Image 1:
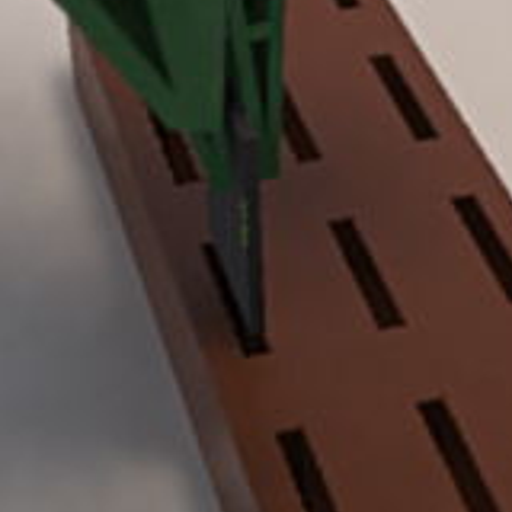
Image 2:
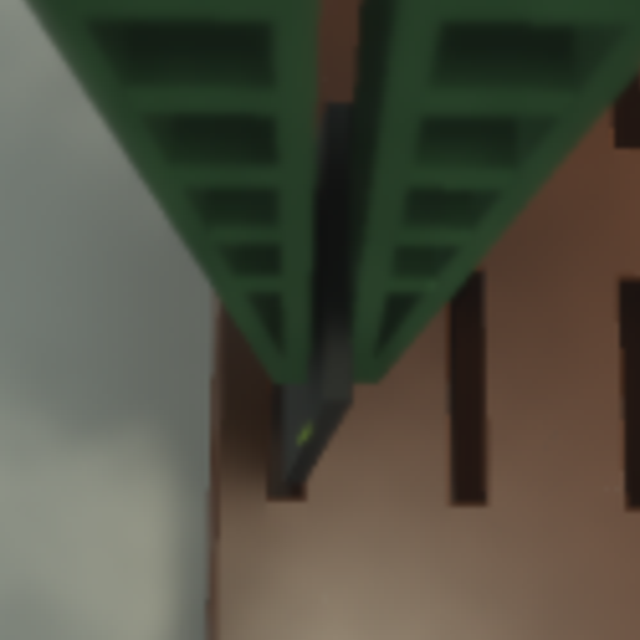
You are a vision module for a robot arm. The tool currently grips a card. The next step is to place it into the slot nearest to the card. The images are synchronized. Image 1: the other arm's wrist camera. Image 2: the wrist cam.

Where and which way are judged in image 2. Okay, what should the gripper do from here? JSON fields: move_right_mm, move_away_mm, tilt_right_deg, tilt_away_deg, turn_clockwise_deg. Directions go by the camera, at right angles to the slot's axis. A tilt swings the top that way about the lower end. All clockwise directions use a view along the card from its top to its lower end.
{"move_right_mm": -0.4, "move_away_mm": -0.3, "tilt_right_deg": 0, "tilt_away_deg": 0, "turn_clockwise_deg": 0}
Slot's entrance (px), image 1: x=234, y=296
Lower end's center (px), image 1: x=236, y=280
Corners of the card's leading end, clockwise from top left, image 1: x=209, y=231, x=223, y=228, x=266, y=332, x=251, y=335
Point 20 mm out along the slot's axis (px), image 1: x=227, y=179
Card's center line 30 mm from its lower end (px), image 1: x=226, y=98
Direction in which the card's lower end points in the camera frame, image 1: [0.00, 0.75, 0.66]
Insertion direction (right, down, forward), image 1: [0.01, 0.75, 0.66]
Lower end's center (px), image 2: x=295, y=368
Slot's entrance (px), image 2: x=288, y=377
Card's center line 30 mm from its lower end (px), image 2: x=335, y=258
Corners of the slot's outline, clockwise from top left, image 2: x=272, y=260, x=307, y=261, x=305, y=499, x=268, y=498
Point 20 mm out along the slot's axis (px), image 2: x=310, y=313
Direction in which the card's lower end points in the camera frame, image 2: [-0.10, 0.16, 0.98]
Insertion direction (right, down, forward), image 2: [-0.10, 0.16, 0.98]
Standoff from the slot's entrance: 2.6 mm
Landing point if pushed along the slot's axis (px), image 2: x=292, y=376
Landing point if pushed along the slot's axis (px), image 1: x=237, y=294
